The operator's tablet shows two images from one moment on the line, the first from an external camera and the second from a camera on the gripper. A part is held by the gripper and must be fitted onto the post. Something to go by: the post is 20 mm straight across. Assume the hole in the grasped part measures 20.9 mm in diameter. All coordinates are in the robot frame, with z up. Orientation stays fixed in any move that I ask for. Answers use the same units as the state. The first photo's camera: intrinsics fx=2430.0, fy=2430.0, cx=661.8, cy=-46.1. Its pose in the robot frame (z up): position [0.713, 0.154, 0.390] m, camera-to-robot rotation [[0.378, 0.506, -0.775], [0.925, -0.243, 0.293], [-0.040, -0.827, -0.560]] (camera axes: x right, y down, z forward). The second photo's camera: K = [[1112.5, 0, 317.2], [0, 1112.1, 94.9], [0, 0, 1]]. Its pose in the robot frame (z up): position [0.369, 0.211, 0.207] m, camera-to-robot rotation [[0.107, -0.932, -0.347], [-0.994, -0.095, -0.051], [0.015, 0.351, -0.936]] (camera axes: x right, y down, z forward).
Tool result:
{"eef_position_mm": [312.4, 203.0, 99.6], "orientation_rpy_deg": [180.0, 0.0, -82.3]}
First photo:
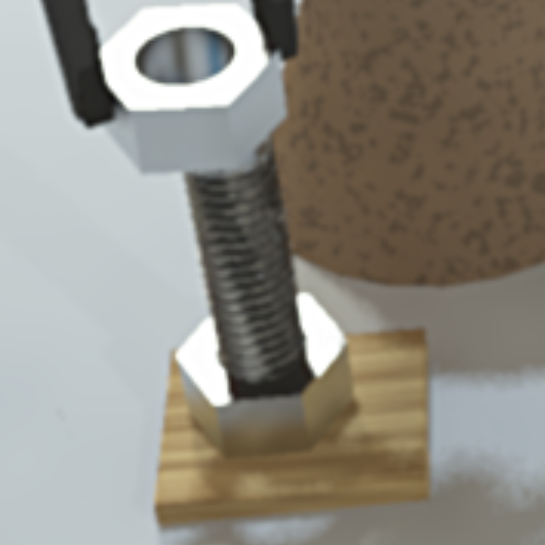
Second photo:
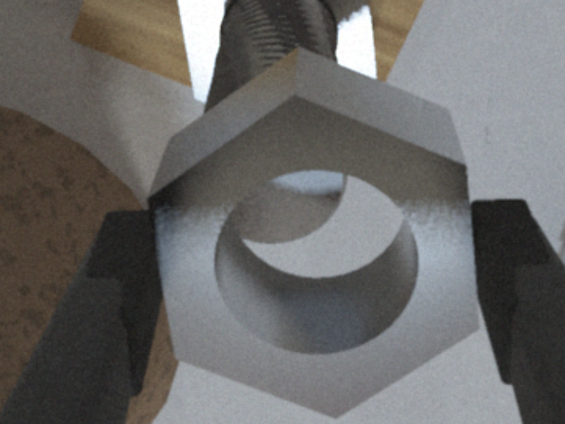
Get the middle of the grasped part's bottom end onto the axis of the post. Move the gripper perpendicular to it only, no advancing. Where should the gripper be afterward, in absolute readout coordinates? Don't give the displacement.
[310.2, 208.5, 99.6]

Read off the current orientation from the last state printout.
[180.0, 0.0, -82.3]
